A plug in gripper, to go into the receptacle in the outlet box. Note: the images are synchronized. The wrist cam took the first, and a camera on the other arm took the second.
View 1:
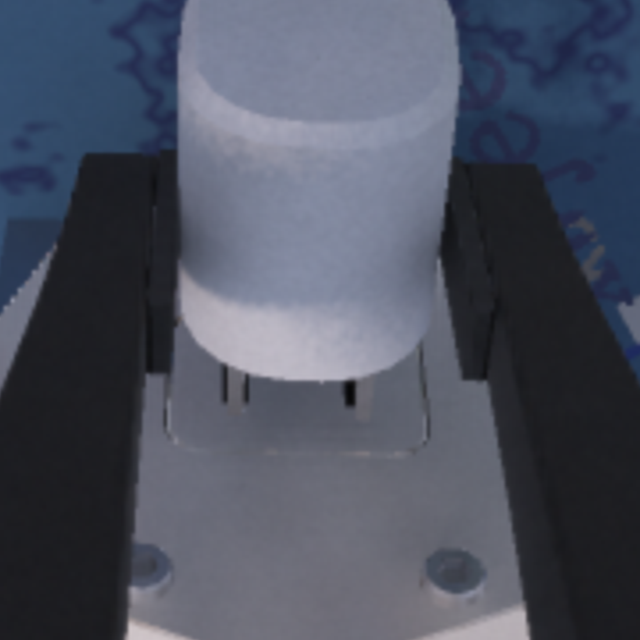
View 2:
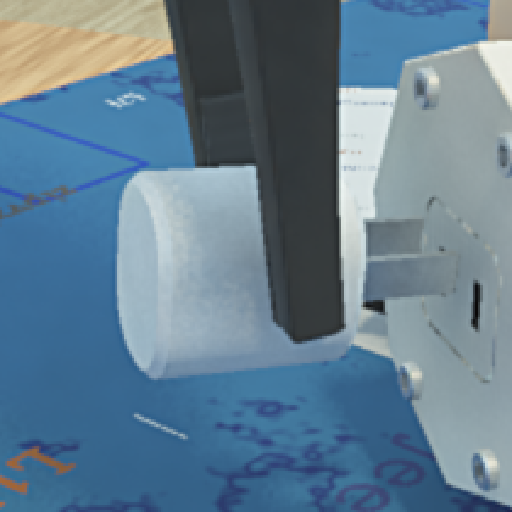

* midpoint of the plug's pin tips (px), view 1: (299, 397)
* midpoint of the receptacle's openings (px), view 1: (296, 379)
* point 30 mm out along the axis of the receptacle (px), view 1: (312, 149)
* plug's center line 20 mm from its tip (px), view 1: (307, 251)
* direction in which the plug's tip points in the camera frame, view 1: [0.01, 0.74, 0.68]
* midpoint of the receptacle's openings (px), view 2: (459, 288)
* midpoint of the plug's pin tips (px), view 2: (438, 253)
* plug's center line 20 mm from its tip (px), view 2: (311, 262)
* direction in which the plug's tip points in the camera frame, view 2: [0.87, -0.08, 0.48]
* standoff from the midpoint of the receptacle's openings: 0.38 cm
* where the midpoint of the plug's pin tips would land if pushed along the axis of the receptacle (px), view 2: (461, 250)
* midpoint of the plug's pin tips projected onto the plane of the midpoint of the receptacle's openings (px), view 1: (297, 423)
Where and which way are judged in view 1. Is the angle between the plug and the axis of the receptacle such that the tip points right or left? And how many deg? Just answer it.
1° right
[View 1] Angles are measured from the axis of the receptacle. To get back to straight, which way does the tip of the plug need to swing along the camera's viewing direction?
Toward the camera
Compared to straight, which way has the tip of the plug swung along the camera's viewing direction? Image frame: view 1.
Away from the camera
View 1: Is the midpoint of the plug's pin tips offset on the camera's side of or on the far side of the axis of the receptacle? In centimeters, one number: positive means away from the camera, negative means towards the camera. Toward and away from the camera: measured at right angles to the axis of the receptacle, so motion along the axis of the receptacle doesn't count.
-0.64
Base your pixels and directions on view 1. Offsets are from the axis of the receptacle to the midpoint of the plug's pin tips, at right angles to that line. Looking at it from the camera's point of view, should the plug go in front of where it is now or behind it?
behind
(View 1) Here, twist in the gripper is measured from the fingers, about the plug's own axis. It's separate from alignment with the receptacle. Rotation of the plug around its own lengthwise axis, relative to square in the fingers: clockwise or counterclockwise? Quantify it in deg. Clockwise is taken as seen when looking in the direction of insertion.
2° clockwise
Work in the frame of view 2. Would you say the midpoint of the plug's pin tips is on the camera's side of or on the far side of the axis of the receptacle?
camera's side
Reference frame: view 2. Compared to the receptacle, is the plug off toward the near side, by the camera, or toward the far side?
Toward the near side, 2.9 mm.
